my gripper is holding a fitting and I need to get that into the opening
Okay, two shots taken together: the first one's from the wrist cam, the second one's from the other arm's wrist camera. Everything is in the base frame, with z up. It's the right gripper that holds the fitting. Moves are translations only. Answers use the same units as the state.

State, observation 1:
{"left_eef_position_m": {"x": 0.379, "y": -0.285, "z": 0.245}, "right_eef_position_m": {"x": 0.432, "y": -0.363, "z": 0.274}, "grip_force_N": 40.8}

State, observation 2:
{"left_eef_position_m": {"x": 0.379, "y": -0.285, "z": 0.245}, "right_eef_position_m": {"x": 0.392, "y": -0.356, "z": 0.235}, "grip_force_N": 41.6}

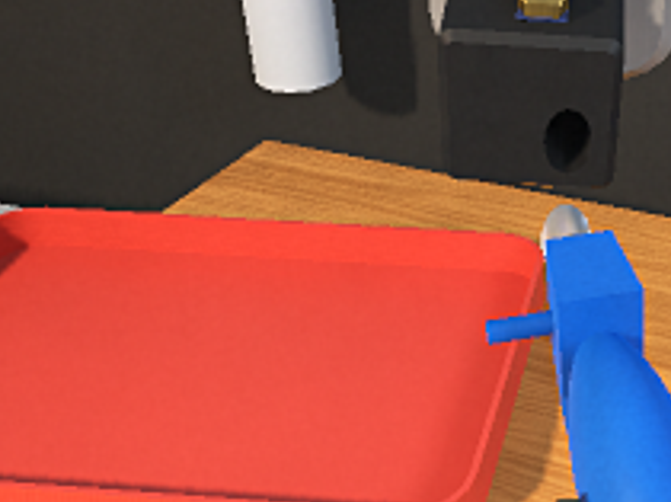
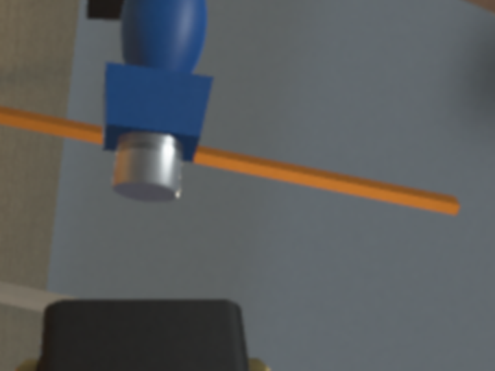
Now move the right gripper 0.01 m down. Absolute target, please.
{"x": 0.392, "y": -0.356, "z": 0.225}
